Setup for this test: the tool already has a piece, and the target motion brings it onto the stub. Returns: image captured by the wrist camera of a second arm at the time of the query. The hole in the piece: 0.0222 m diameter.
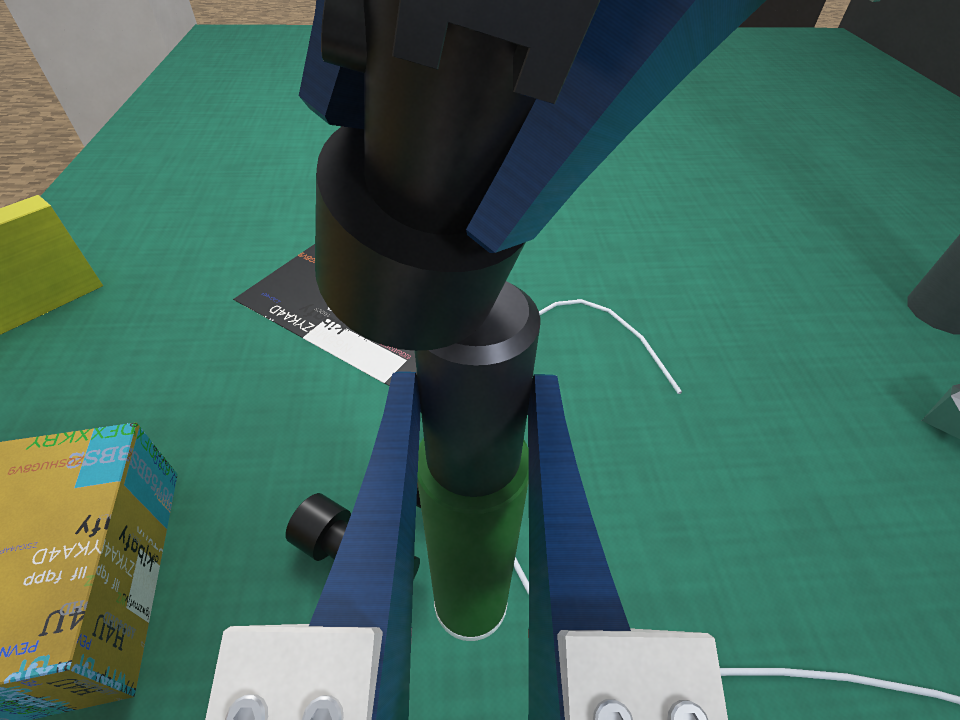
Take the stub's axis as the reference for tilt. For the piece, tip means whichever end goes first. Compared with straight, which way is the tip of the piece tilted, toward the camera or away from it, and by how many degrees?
Away from the camera, 12.7°
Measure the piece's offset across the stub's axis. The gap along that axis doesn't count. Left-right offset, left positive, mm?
10 mm
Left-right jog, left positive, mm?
-10 mm
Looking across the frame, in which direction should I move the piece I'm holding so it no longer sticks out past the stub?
To the right.
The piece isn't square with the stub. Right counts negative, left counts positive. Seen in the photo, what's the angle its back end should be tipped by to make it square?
13.8°
